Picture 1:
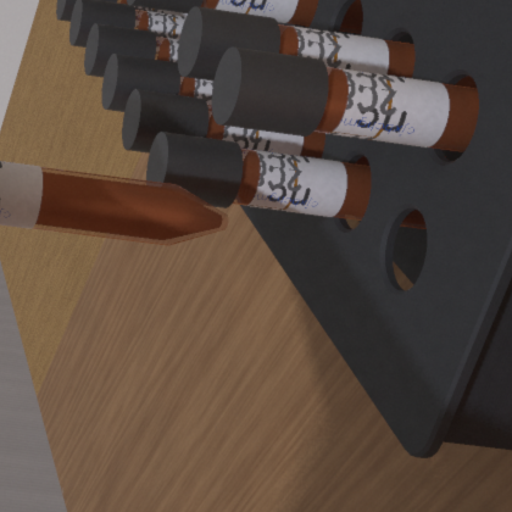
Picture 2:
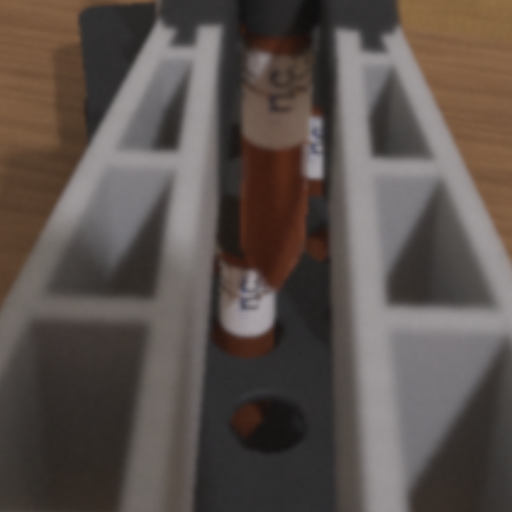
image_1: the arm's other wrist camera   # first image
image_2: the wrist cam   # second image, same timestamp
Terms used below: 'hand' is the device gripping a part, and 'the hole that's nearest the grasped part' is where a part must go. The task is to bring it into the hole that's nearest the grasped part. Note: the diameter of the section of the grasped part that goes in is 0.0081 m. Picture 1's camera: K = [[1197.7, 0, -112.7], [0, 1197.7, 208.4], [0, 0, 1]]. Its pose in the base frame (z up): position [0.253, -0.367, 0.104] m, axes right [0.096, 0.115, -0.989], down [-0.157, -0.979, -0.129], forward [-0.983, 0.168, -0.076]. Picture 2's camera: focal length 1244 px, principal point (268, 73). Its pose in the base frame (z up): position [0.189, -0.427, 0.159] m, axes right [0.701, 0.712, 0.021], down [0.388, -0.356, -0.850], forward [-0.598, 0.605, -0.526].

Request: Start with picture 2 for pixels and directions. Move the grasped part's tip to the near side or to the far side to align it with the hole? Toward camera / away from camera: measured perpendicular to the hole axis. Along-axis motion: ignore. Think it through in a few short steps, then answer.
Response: Picture 2: tip at (271, 287), hole at (268, 420)
Picture 1: tip at (225, 222), hole at (402, 248)
Let g be the gap along the axis, d the offset away from picture 2's camera, and s the offset to the right in picture 2
s ≈ -0.2 mm
In picture 2 it looks 16.9 mm out along the axis: 0.68 g + 0.74 d = 16.9
In picture 1 it looks 21.5 mm out along the axis: 0.89 g + 0.38 d - 0.27 s = 21.5
Solving: g = 23.6 mm, d = 1.1 mm
Final answer: near side

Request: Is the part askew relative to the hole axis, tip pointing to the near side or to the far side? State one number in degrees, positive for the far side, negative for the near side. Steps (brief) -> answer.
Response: If it were straight, the part would be seen about 48° from end-on
It's seen about 48° from end-on
Its rear end leans 48 - 48 = 0°
Final answer: 0
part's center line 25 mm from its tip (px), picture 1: (39, 198)
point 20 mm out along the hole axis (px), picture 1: (256, 229)
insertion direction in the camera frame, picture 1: [0.99, 0.13, 0.08]
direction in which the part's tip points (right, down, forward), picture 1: [0.99, 0.12, 0.08]
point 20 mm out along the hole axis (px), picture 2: (271, 315)
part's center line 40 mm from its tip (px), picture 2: (279, 25)
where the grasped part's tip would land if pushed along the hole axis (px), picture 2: (267, 415)
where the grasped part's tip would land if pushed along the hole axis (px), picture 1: (399, 244)
